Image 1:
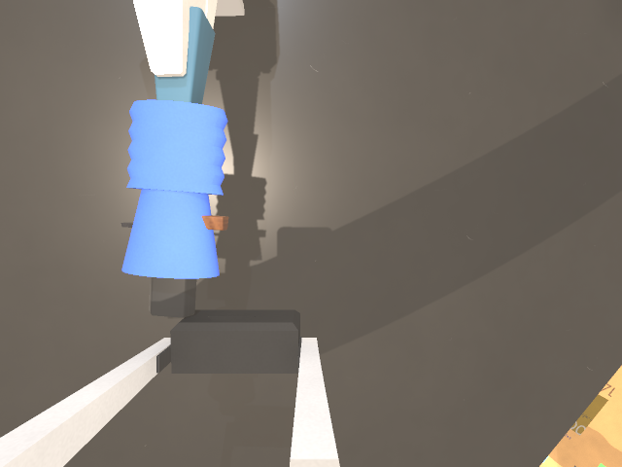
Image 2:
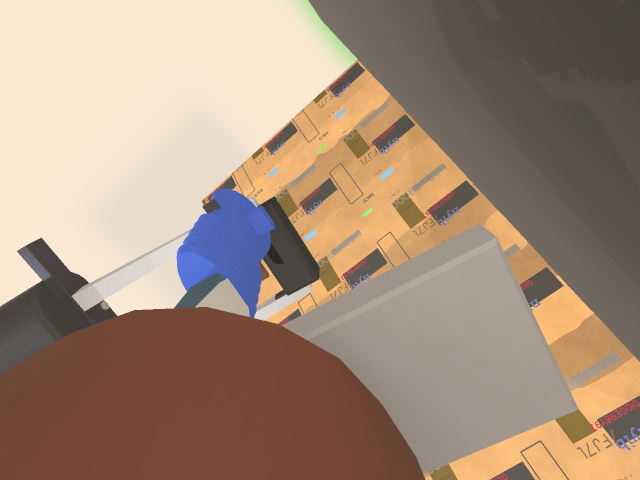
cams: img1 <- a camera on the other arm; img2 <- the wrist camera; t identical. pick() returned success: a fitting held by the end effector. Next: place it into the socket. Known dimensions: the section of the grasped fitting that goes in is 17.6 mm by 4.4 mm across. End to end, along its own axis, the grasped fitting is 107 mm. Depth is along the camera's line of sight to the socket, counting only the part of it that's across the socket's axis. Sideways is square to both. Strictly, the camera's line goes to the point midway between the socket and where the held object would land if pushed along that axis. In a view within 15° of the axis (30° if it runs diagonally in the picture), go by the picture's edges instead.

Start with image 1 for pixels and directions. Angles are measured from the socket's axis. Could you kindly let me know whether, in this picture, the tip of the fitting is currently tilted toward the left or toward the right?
The tip is tilted toward the left.
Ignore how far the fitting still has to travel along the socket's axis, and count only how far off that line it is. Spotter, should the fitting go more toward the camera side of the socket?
Yes
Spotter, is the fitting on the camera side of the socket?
No
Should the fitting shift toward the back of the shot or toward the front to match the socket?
Toward the front
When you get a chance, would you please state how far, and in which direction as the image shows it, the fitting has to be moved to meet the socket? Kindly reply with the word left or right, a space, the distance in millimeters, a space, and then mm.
right 21.3 mm
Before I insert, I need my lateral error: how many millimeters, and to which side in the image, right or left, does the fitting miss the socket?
21.3 mm, left
